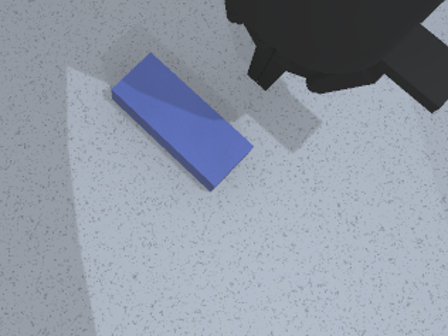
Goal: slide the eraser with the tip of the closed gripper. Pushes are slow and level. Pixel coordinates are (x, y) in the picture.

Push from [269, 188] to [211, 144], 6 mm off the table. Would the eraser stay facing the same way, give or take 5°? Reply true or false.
true
